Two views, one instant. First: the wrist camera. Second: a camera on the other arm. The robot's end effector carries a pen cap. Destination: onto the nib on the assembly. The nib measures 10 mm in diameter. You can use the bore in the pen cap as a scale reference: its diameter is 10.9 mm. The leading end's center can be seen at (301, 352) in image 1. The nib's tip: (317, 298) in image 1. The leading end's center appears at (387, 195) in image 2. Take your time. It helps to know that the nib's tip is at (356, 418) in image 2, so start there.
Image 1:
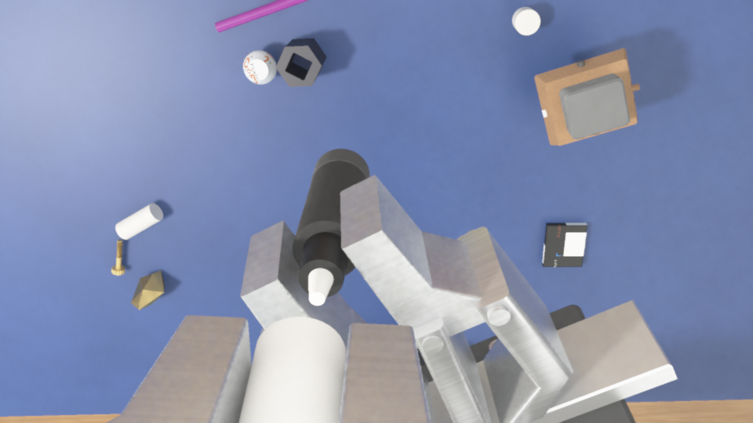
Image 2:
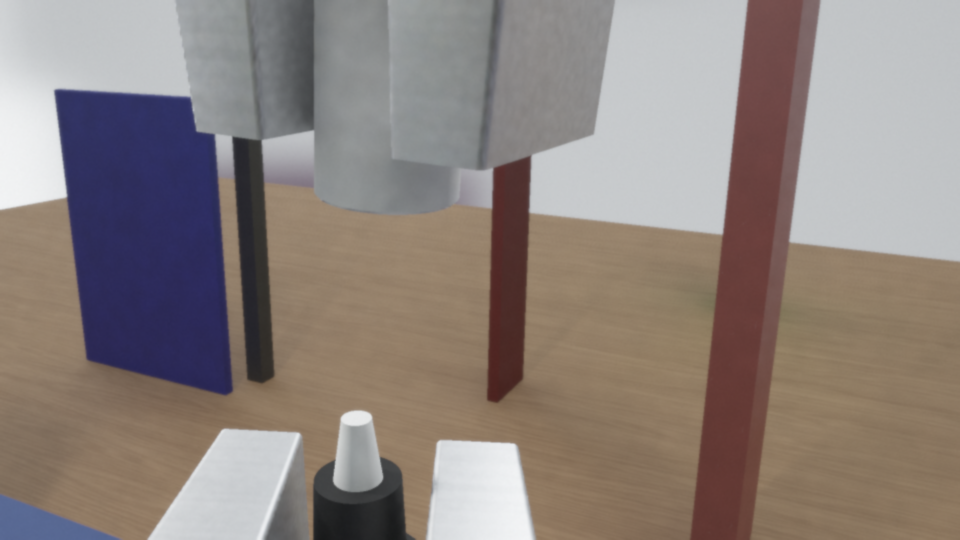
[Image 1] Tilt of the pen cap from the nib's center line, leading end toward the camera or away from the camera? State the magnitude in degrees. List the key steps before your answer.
Leading end at (301, 352)
10 mm back along its center line: (295, 398)
If it were straight, that would be at (291, 398)
The difference has a component of 0.7 px toward the camera
At about 5.29 px/mm, that's 0.7 / 5.29 = 0.1 mm
Its back end leans asin(0.1 / 10) = 1° that way, so its leading end points away from the camera
Answer: 1° away
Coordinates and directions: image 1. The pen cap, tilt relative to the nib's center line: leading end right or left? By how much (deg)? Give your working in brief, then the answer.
Leading end at (301, 352)
10 mm back along its center line: (295, 398)
If it were straight, that would be at (291, 398)
The difference has a component of 4.0 px right
At about 7.13 px/mm, that's 4.0 / 7.13 = 0.6 mm
Its back end leans asin(0.6 / 10) = 3° that way, so its leading end points left
Answer: 3° left
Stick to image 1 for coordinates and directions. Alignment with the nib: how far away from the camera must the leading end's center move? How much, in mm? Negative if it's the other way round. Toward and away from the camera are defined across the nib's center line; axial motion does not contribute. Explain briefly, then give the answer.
Image 1: leading end at (301, 352), nib at (317, 298)
Image 2: leading end at (387, 195), nib at (356, 418)
Let g be the gap along the axis, d the offset away from image 1's camera, and s the offset to the right in image 1
s ≈ -0.8 mm
In image 1 it looks 8.4 mm out along the axis: 0.59 g + 0.81 d = 8.4
In image 2 it looks 21.0 mm out along the axis: 0.88 g - 0.3 d - 0.37 s = 21.0
Solving: g = 21.7 mm, d = -5.4 mm
Answer: 5.4
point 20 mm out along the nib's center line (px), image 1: (302, 371)
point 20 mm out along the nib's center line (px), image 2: (350, 223)
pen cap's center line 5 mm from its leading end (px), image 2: (389, 144)
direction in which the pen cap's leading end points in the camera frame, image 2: [-0.07, 0.94, 0.34]
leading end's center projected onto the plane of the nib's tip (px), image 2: (390, 398)
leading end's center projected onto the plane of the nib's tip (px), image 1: (317, 275)
